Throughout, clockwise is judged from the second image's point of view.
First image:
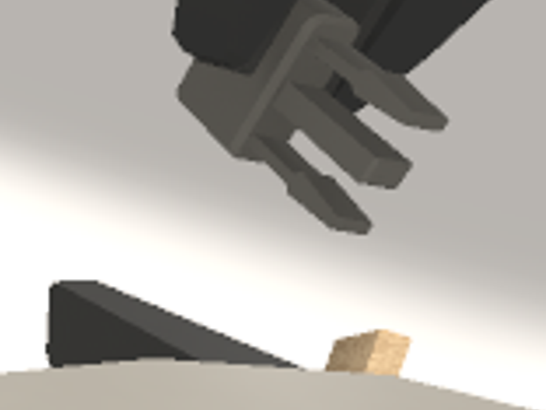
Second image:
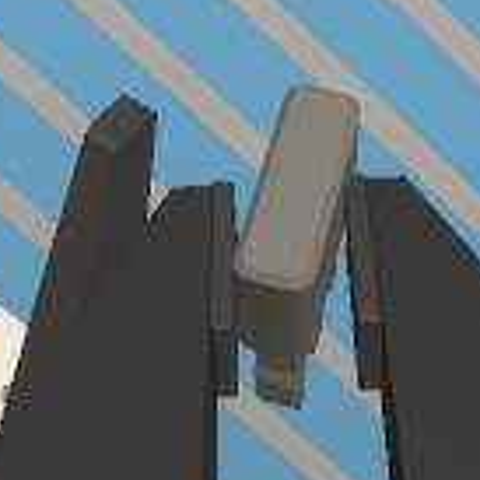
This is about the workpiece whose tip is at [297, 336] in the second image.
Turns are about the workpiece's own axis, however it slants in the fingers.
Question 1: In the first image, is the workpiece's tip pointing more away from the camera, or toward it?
Toward
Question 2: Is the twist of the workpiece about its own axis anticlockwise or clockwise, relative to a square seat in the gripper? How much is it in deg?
Clockwise, 17 degrees
